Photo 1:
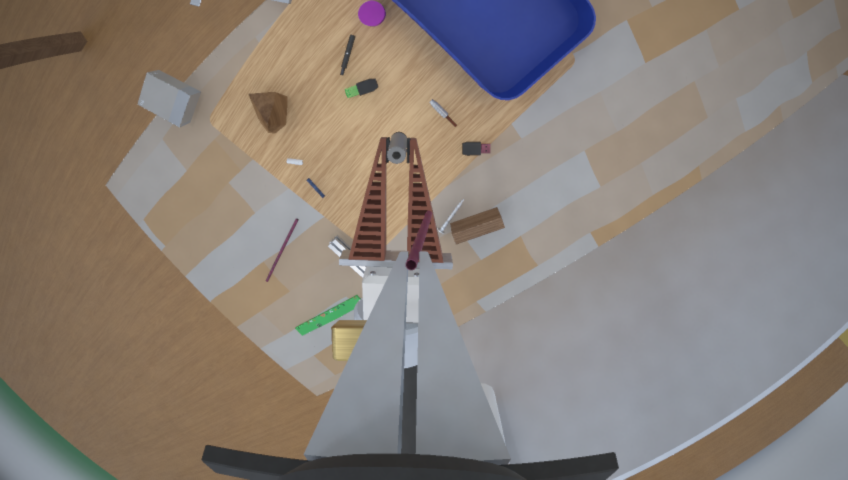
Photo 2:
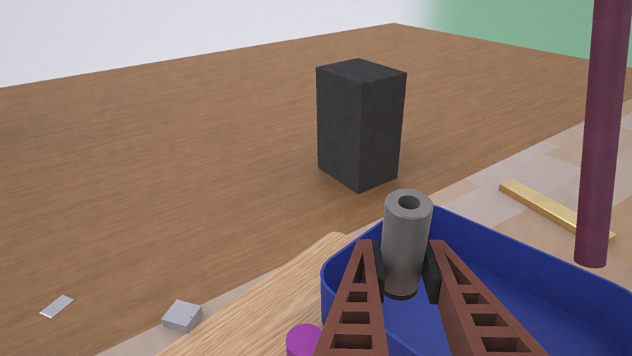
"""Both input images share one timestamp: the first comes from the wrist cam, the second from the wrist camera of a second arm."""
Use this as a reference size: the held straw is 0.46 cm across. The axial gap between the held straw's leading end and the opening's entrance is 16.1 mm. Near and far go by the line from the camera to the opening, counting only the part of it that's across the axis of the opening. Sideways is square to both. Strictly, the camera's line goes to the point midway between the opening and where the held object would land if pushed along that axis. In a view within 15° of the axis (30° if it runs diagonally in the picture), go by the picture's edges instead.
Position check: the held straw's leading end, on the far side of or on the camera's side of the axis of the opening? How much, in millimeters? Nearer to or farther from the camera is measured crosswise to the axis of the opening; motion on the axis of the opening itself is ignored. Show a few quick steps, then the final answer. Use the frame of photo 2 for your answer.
Photo 2: tip at (589, 261), opening at (409, 202)
Photo 1: tip at (428, 213), opening at (396, 155)
Let g be the gap along the axis, d the offset away from photo 2's camera, and s the offset to the right in photo 2
s ≈ 36.5 mm
In photo 2 it looks -5.6 mm out along the axis: 0.78 g + 0.61 d - 0.13 s = -5.6
In photo 1 it looks 35.9 mm out along the axis: 0.37 g - 0.89 d + 0.28 s = 35.9
Solving: g = 16.2 mm, d = -22.1 mm
So: 22.1 mm to the camera's side
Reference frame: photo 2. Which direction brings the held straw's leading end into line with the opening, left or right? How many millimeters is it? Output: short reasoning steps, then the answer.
Tip at (589, 261), opening at (409, 202)
Gap along the axis ≈ 16.1 mm
Pushed straight in, it lands at (559, 319)
Its miss has a component of 171.4 px right
Scale that way ≈ 4.69 px/mm
Offset = 171.4 / 4.69 = 36.5 mm
So: 36.5 mm left
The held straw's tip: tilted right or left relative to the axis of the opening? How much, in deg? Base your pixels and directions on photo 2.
13° right
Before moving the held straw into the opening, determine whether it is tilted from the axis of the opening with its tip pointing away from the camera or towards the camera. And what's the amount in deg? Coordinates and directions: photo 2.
16° towards
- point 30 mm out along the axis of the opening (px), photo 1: (393, 173)
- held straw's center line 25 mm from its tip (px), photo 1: (426, 220)
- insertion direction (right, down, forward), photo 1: [0.00, -0.55, 0.84]
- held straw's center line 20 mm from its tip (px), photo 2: (600, 146)
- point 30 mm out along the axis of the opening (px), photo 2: (423, 98)
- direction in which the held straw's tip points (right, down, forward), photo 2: [0.10, 0.96, 0.27]
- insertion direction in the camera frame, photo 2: [0.03, 0.81, 0.58]
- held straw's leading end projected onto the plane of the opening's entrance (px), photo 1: (428, 202)
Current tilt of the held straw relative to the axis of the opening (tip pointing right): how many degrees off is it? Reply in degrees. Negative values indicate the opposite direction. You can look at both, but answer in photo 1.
+5
